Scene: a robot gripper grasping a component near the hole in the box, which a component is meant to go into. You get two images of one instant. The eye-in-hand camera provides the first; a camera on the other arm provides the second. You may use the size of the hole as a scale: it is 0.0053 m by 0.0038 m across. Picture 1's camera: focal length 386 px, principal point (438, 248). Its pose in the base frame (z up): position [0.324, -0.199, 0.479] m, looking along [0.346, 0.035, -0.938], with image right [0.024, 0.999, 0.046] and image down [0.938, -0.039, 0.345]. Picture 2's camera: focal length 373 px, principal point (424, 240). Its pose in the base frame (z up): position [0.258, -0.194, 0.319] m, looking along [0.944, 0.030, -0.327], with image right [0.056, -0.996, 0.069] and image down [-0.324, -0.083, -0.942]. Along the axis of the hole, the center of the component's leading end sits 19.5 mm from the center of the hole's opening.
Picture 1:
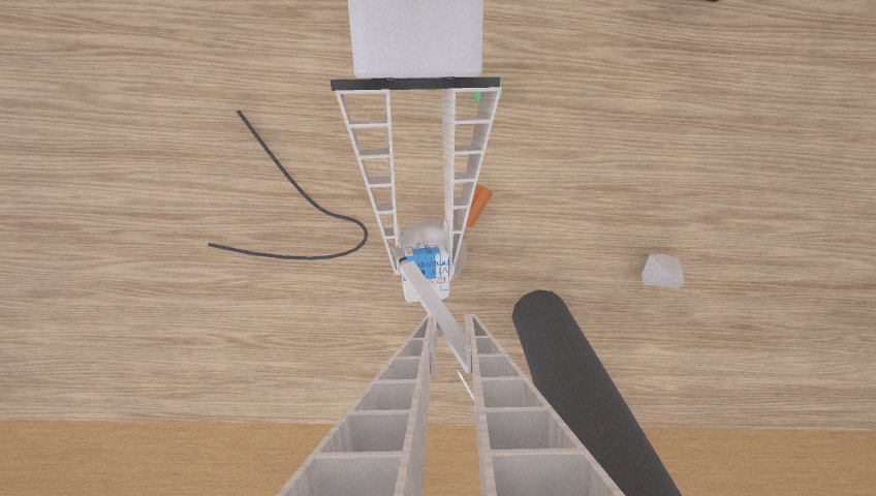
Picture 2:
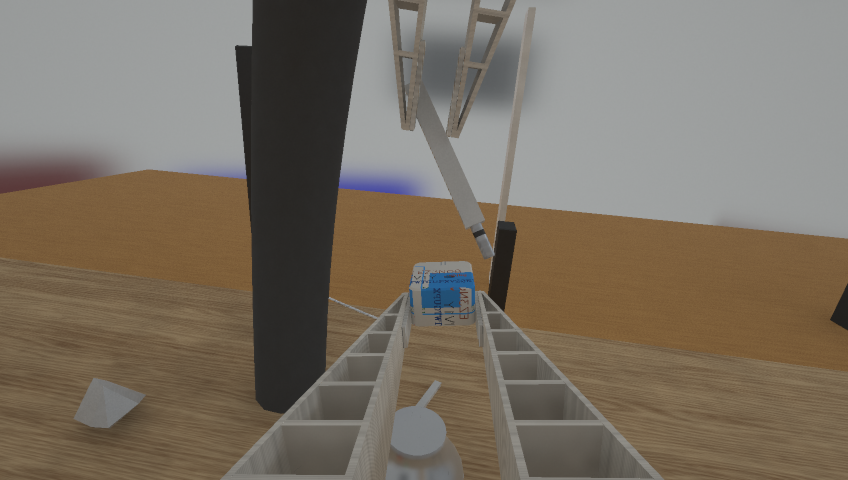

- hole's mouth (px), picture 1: (421, 273)
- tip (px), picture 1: (395, 248)
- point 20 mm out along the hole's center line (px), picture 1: (425, 286)
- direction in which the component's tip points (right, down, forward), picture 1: [-0.50, -0.66, 0.56]
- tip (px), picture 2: (489, 257)
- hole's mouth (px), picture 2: (449, 276)
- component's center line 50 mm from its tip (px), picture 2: (442, 152)
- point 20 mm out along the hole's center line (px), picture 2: (447, 238)
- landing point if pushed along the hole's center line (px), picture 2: (489, 300)
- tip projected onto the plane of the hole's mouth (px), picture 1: (393, 237)

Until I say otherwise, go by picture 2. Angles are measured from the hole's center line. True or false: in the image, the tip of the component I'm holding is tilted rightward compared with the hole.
True

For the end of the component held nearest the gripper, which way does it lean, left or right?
left

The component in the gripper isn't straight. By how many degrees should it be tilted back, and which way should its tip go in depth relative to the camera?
25°, tip away from the camera

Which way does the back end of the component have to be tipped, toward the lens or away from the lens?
Toward the lens

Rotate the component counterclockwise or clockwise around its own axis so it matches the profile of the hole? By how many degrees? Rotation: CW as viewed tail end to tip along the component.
Unclear from this view: probably between 26° clockwise and 10° counterclockwise. I'd look again from closer, or from another side.

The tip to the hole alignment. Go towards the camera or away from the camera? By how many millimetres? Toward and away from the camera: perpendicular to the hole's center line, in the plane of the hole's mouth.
away, 26.0 mm

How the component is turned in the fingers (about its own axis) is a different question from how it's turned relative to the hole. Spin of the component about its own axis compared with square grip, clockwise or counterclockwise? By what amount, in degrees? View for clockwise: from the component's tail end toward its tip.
Hard to tell from this view: probably between 24° clockwise and 12° counterclockwise. I'd look again from closer, or from another side.

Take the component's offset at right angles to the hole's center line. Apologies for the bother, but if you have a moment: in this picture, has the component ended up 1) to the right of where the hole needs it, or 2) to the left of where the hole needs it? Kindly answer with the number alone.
1

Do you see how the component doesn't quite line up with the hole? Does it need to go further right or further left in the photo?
It needs to go further left.

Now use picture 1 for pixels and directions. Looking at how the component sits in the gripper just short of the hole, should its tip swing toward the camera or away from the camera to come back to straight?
Its tip should swing 29° away from the camera.

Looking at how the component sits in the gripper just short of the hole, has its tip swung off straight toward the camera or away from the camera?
Its tip has swung 29° toward the camera.
